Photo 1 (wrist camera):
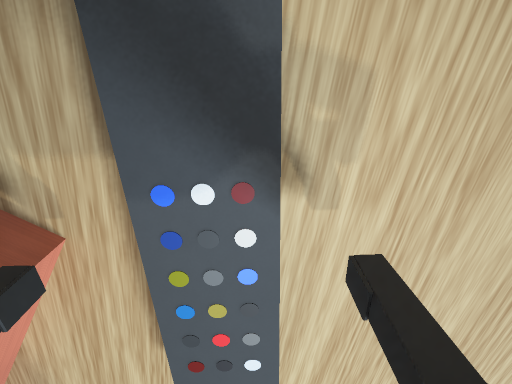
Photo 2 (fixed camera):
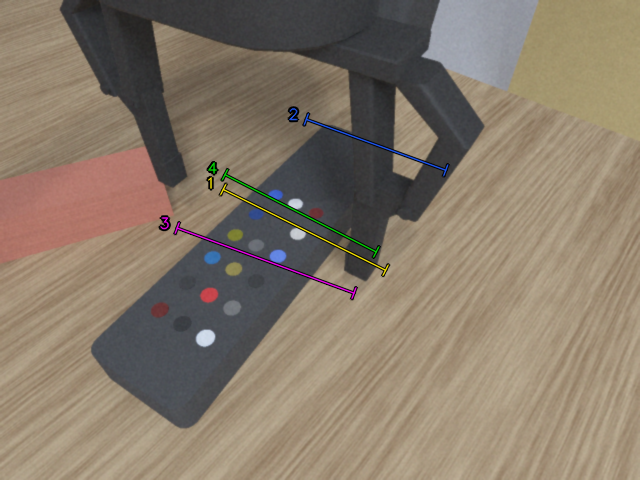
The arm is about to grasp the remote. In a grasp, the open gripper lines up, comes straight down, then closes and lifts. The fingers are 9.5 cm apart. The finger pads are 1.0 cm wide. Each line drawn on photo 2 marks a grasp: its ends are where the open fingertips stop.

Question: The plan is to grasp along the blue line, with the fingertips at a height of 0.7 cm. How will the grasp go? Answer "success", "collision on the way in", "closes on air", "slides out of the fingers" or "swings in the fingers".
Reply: closes on air
